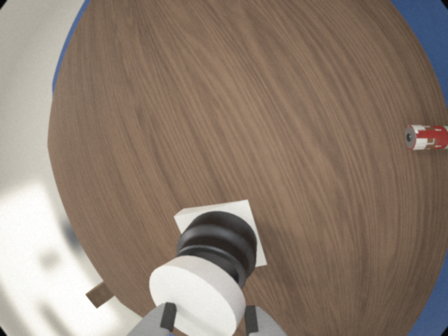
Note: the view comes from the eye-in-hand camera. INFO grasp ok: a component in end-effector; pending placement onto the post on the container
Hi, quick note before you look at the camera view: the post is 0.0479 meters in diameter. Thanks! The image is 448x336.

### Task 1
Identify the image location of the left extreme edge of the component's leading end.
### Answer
(165, 271)
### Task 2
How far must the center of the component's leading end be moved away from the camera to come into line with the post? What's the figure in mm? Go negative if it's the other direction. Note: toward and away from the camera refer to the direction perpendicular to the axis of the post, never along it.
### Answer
-1.9
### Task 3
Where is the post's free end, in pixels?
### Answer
(207, 275)
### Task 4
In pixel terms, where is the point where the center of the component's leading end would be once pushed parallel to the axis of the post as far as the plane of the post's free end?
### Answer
(208, 277)
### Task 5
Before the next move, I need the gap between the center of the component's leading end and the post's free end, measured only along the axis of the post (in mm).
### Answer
15.6 mm
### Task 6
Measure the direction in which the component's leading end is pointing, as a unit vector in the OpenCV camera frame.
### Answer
[0.41, 0.04, 0.91]
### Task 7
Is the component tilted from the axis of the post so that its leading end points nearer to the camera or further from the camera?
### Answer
Further
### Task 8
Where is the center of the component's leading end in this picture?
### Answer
(200, 295)
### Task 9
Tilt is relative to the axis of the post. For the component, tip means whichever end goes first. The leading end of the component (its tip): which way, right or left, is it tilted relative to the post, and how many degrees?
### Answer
Right, 16°
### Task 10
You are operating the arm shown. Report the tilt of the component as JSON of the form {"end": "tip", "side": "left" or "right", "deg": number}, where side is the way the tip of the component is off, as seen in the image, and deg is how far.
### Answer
{"end": "tip", "side": "right", "deg": 16}
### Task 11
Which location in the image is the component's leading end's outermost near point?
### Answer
(215, 264)
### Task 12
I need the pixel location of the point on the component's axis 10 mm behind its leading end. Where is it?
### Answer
(191, 304)
